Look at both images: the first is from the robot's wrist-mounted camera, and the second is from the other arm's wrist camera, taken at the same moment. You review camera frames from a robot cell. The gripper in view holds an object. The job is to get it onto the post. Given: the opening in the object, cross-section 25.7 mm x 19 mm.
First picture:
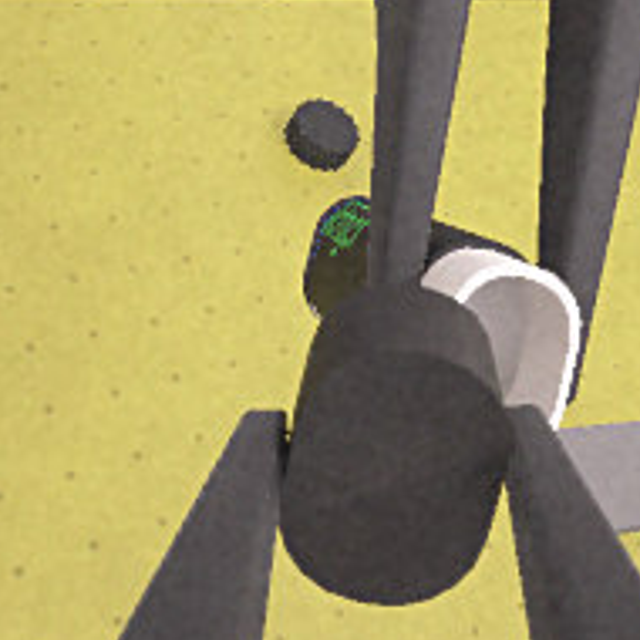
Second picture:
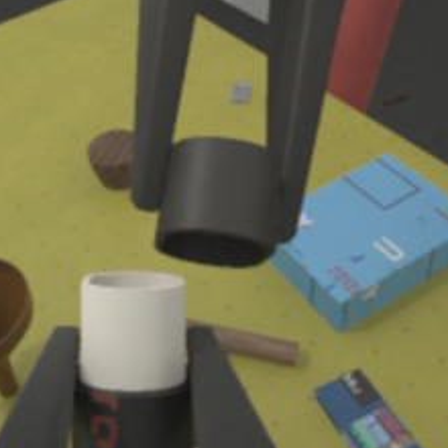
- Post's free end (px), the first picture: (507, 362)
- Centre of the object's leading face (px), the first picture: (392, 396)
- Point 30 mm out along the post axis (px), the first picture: (612, 432)
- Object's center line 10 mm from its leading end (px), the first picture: (393, 442)
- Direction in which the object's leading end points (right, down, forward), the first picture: [-0.01, -0.20, 0.98]
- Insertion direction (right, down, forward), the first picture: [-0.23, 0.04, 0.97]
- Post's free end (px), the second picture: (133, 279)
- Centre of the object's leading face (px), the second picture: (211, 251)
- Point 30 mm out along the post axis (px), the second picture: (133, 112)
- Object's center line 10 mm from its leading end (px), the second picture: (217, 200)
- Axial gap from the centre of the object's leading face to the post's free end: 5 mm
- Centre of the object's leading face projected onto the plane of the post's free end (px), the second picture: (212, 275)
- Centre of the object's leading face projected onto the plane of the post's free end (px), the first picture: (383, 386)

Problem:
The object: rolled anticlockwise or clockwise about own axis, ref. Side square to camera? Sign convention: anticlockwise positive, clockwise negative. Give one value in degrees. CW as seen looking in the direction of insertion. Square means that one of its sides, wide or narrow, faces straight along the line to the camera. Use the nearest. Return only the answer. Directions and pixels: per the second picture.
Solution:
8

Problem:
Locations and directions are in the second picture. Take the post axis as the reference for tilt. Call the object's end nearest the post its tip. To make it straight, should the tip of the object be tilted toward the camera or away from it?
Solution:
The tip should be tilted 17° away from the camera.

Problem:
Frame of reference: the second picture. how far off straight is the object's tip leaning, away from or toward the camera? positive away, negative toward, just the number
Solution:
-17°

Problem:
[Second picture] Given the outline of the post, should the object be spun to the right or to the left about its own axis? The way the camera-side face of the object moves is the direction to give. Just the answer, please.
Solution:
Left

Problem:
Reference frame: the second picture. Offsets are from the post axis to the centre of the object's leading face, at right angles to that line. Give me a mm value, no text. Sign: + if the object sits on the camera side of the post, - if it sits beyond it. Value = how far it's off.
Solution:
-7

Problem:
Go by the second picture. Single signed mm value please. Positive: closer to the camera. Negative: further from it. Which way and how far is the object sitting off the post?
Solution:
-7

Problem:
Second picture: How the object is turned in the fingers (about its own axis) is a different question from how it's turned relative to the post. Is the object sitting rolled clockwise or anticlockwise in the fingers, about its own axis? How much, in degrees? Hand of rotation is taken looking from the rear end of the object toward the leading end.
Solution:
15° clockwise

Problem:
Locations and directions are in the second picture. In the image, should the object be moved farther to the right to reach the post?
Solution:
No

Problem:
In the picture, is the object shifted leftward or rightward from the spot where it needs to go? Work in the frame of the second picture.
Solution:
It's shifted rightward.

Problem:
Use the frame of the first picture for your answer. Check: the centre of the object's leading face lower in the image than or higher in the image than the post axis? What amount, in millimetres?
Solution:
2 mm lower

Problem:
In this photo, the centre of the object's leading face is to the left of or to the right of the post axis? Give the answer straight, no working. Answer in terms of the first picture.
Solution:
Left

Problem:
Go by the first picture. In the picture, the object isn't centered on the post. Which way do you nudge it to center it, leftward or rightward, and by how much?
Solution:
Rightward, 16 mm
